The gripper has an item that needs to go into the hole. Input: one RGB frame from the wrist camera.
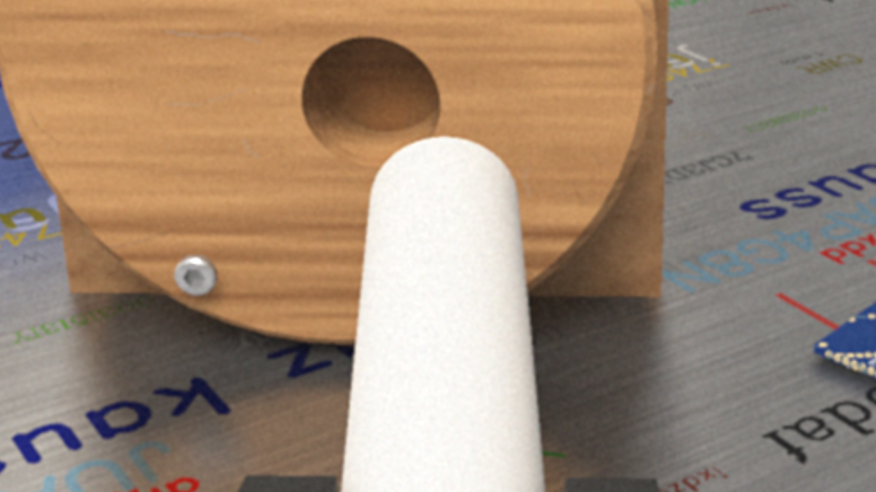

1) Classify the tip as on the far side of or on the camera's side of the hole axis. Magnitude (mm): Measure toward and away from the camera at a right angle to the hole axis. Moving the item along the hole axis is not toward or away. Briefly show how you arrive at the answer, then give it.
Tip at [444, 204], hole at [370, 102]
Gap along the axis ≈ 22.5 mm
Pushed straight in, it lands at [458, 143]
Its miss has a component of 13.6 px away from the camera
Scale that way ≈ 5.95 px/mm
Offset = 13.6 / 5.95 = 2.3 mm
Final answer: 2.3 mm to the far side

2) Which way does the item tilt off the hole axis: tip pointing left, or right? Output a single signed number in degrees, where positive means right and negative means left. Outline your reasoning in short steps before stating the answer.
Tip at [444, 204]
50 mm back along its center line: [444, 409]
If it were straight, that would be at [401, 392]
The difference has a component of 46.0 px right
At about 8.9 px/mm, that's 46.0 / 8.9 = 5.2 mm
Its tail end leans asin(5.2 / 50) = 6° that way, so its tip points left
Final answer: -6

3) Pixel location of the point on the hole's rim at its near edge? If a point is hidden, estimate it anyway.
[389, 40]

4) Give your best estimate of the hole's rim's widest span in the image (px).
141

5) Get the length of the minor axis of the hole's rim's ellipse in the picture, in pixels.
128

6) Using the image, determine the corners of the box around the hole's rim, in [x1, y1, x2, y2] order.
[301, 37, 440, 166]

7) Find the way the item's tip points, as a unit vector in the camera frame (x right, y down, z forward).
[-0.09, -0.43, 0.90]
